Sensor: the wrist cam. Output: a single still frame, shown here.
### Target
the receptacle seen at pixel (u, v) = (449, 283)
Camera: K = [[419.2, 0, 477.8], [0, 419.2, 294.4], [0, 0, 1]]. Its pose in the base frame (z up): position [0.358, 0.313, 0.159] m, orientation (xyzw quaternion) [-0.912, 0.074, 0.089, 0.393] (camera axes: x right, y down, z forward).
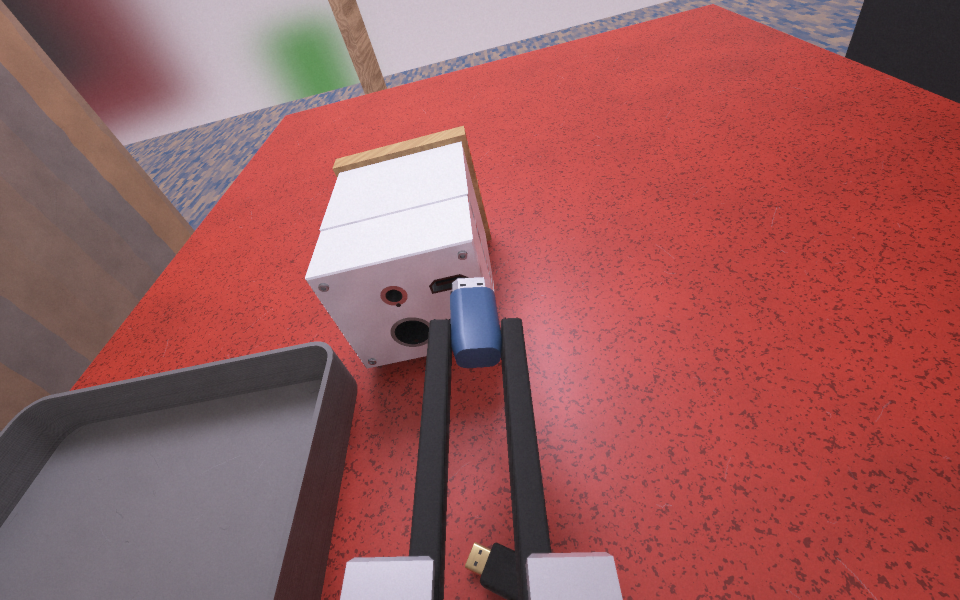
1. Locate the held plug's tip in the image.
[470, 282]
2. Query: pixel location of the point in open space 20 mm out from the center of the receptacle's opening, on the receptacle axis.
[450, 318]
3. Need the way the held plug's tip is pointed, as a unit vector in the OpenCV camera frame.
[-0.07, -0.64, 0.77]
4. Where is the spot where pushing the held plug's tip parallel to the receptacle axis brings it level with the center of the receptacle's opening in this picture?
[468, 262]
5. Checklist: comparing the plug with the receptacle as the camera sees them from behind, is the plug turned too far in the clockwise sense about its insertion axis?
Yes
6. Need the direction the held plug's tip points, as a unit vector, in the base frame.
[-0.02, 1.00, -0.05]
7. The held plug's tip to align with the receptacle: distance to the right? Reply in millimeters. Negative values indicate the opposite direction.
-8.5
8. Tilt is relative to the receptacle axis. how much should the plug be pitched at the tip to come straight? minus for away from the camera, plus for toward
+3°
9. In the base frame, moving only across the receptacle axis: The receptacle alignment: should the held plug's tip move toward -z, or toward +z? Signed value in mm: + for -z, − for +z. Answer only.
8.2
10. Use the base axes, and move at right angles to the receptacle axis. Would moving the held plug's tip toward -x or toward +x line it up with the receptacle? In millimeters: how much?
-x, 10.3 mm
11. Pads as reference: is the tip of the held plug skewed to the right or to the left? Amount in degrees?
left, 3°
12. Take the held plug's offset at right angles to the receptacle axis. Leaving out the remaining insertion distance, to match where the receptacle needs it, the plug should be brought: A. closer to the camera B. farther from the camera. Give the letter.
B
